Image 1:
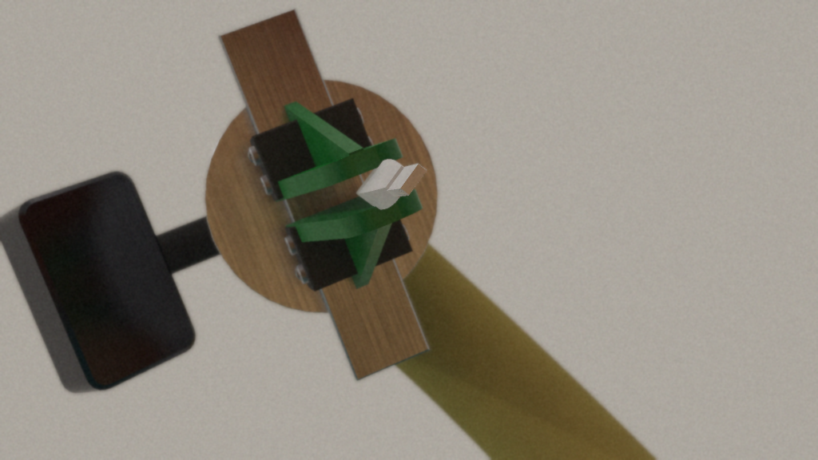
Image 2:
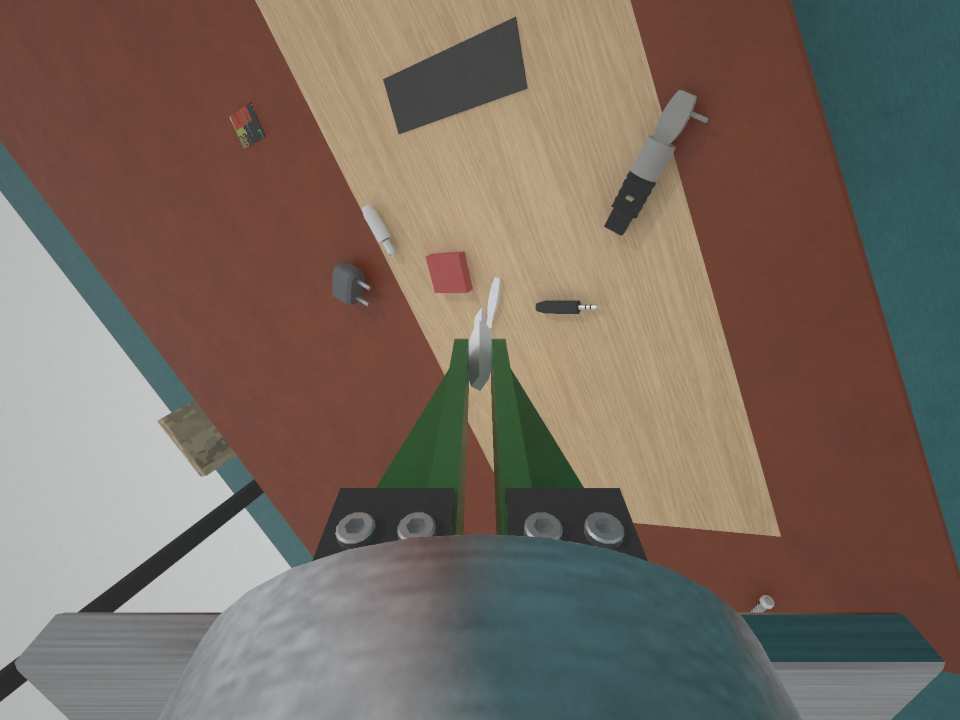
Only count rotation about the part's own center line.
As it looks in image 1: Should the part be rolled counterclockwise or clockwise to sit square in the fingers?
Clockwise
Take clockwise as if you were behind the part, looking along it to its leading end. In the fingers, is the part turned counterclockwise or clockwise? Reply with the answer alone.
Clockwise
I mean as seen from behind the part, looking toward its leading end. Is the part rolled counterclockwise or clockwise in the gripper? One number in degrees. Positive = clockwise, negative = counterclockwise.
32
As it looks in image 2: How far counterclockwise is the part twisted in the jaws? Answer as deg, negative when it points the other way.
-32
